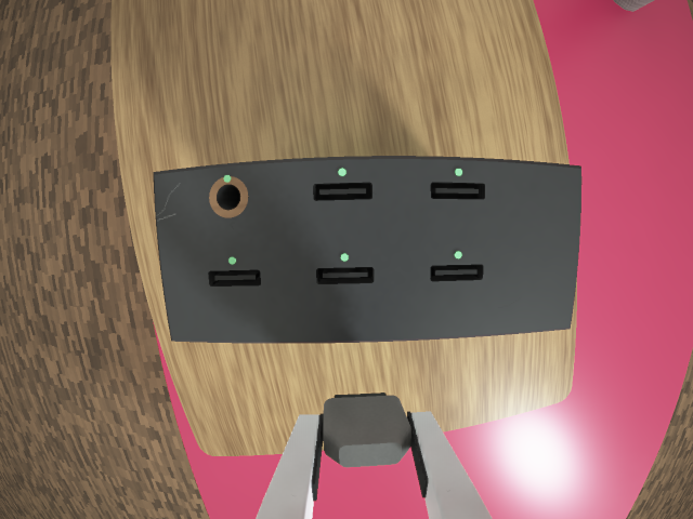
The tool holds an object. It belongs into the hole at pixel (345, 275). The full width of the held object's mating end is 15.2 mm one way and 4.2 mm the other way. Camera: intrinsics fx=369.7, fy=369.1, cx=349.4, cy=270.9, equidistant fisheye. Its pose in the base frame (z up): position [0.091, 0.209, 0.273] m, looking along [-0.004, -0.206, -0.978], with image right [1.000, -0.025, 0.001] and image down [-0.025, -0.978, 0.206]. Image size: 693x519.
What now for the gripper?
Tilt the object's rear end 3 deg left and 5 deg away from the camera, pivoting on its tip. Shift the object 3.4 mm left and 36.4 mm towards the camera. Then push it straight in.
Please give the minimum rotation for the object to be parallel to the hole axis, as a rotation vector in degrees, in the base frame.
[5, -3, 0]
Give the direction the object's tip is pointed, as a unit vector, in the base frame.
[-0.06, -0.09, -0.99]
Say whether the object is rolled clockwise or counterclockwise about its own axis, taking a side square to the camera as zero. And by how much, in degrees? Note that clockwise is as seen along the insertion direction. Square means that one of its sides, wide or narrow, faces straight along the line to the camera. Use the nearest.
clockwise, 9 deg
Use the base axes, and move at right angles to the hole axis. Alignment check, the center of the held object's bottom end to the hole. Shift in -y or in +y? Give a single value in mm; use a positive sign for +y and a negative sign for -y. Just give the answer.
36.4
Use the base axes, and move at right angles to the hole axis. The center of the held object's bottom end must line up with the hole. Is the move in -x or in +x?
-x
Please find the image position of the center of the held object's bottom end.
[360, 399]
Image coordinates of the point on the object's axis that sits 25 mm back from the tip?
[368, 447]
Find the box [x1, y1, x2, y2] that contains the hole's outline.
[316, 266, 374, 284]
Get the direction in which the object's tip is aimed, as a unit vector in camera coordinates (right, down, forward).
[-0.06, -0.12, 0.99]
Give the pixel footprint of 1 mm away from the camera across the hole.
3.6
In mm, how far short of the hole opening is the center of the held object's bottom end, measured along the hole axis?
Unclear when looking along the axis: about 0 to 9 mm. A look from the side would help.
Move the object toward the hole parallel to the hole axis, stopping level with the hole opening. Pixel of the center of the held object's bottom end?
[359, 393]
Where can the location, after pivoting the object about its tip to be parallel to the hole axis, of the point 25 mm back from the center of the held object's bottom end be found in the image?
[362, 454]
